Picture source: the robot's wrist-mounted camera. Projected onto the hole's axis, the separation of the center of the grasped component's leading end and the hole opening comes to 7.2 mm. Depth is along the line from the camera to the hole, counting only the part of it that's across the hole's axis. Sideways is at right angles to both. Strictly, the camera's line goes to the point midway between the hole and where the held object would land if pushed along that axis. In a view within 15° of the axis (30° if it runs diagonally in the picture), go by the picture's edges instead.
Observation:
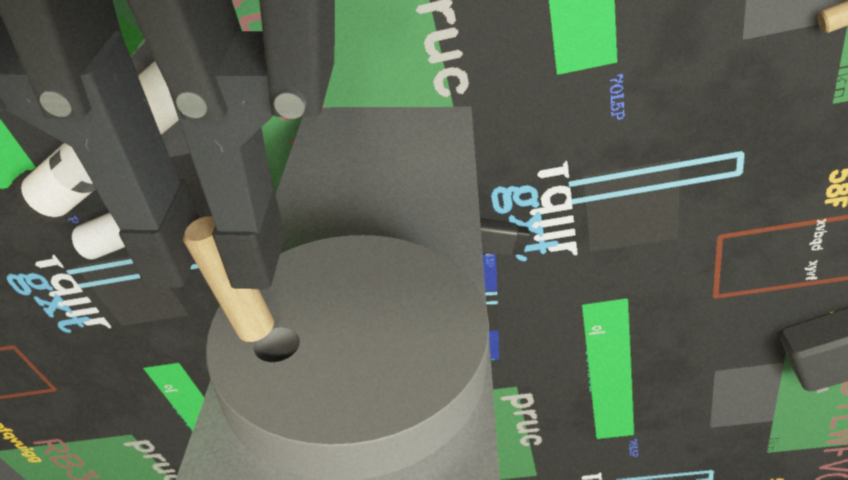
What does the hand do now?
Swing the grasped component's tail end 9° to the right, pivoting on its tip. Move the grasped component 4 mm to the right. Then push it straight in.

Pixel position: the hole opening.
(276, 344)

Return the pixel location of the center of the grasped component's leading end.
(256, 328)

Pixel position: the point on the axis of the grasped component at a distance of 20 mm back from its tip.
(225, 271)

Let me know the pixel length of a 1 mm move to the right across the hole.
4.1

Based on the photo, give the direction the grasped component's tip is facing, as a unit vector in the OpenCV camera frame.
[0.17, 0.72, 0.67]

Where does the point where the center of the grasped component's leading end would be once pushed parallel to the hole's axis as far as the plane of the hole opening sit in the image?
(261, 348)

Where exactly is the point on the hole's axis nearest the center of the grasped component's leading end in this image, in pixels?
(272, 324)
